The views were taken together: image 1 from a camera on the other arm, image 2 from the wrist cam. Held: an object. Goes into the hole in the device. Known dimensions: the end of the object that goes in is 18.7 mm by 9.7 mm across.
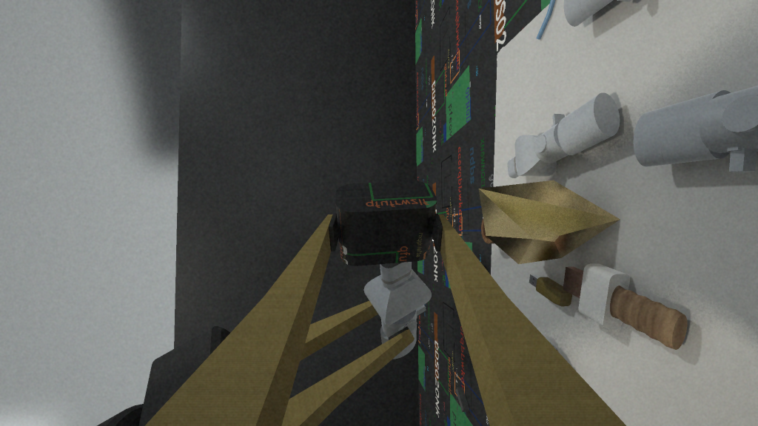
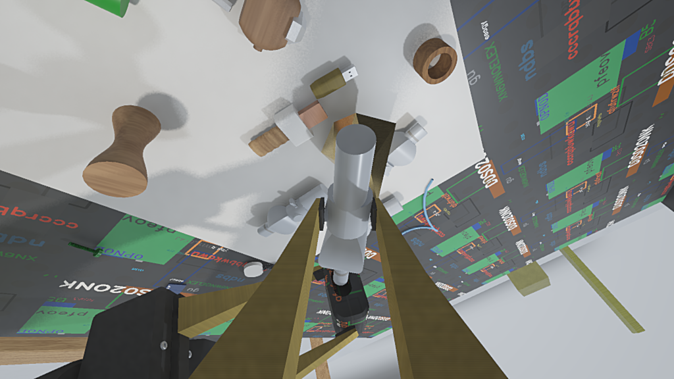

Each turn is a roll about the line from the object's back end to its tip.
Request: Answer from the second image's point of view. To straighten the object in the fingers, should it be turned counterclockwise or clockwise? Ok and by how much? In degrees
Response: 9° counterclockwise

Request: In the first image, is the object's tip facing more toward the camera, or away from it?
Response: toward

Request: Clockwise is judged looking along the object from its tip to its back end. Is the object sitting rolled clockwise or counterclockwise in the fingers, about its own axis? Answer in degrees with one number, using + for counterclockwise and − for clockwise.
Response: 9

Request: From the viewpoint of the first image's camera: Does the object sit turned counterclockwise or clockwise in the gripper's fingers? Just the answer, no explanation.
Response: counterclockwise
